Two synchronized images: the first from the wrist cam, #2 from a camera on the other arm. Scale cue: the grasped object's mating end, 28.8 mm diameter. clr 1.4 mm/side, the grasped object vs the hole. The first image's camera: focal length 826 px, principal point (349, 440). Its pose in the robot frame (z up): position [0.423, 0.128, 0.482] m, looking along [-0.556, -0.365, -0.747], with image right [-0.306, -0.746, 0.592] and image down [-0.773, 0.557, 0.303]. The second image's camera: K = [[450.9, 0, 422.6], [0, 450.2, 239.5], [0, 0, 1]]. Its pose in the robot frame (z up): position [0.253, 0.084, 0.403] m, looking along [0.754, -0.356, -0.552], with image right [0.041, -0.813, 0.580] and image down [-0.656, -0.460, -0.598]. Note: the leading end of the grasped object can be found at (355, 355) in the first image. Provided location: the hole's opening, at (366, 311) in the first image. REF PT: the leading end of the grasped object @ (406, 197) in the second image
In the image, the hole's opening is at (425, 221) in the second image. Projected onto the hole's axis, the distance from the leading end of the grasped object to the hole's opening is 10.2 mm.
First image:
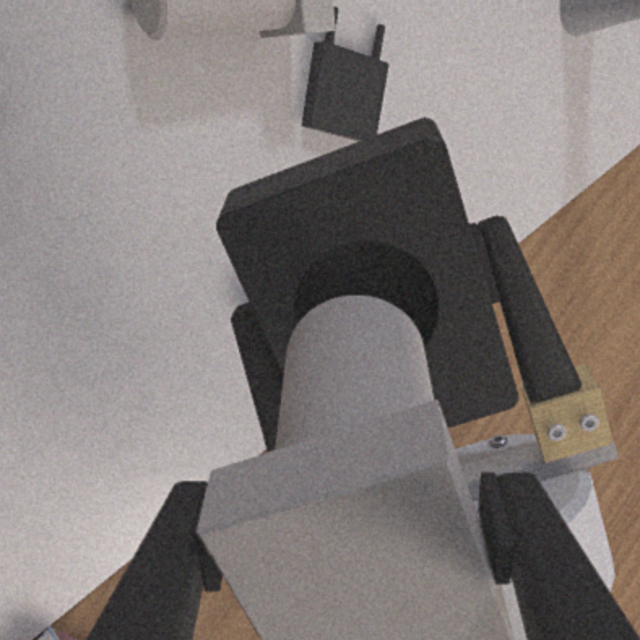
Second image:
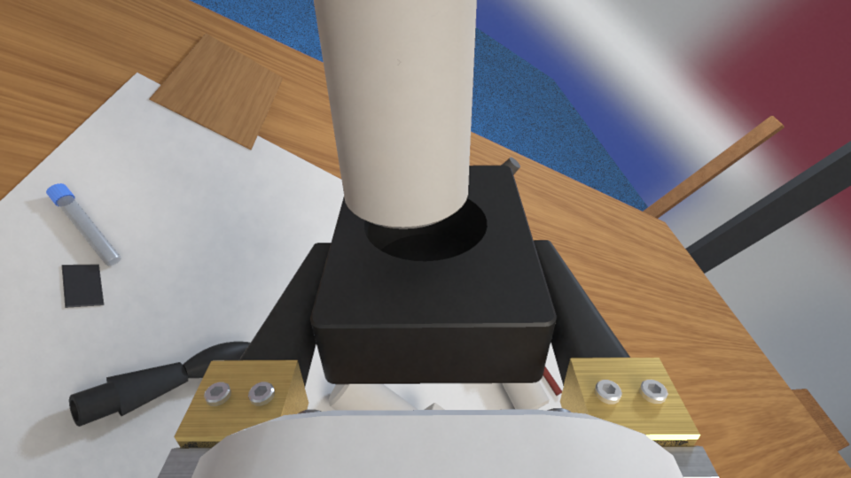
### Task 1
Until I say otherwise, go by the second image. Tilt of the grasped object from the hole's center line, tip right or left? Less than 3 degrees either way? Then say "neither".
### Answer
neither

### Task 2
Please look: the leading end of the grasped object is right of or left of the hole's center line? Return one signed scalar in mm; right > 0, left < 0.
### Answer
-4

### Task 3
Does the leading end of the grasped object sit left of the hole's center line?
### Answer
yes

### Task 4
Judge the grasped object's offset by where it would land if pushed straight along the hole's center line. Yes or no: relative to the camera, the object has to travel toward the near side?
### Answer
No

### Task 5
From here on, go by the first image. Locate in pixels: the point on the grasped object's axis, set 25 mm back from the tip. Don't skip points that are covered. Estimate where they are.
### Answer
(357, 416)

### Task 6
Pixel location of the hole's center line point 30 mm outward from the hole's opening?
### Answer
(370, 375)

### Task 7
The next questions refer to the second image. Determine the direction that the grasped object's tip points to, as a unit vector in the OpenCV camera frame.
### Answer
[0.02, 0.79, 0.62]

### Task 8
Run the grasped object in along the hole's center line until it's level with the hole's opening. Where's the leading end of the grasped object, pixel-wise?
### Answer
(408, 231)

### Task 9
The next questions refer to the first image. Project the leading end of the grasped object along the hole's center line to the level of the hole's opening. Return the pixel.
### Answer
(354, 334)
